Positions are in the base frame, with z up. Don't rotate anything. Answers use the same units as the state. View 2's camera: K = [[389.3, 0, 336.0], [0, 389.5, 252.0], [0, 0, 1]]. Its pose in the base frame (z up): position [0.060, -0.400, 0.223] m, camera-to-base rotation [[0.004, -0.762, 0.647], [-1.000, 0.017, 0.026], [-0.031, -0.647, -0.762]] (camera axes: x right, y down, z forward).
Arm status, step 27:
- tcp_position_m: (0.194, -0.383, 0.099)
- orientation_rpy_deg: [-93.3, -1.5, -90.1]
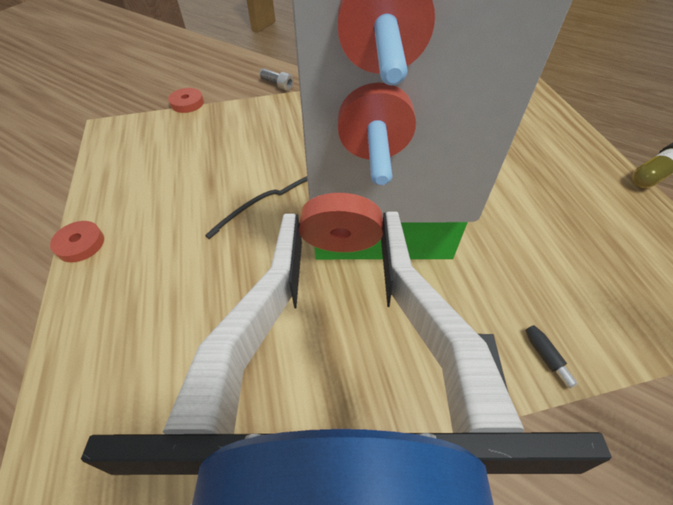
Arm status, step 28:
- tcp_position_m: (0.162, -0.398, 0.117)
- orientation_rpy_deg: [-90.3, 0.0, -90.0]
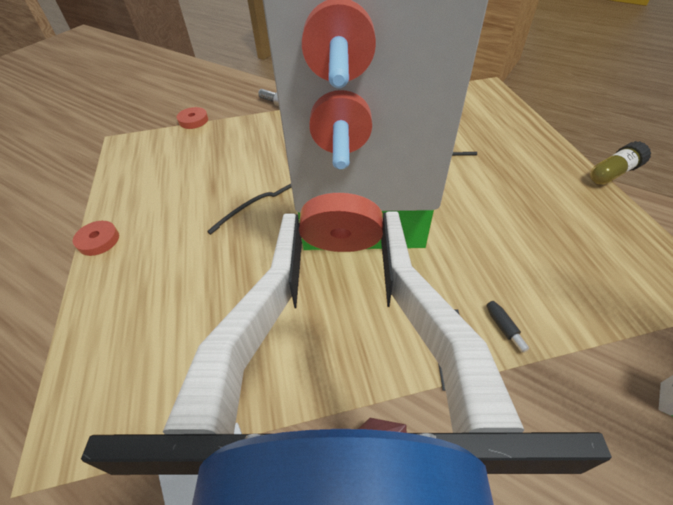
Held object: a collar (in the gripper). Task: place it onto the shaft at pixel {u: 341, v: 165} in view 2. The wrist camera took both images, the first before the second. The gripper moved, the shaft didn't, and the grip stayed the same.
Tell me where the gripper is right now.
(0.162, -0.398, 0.117)
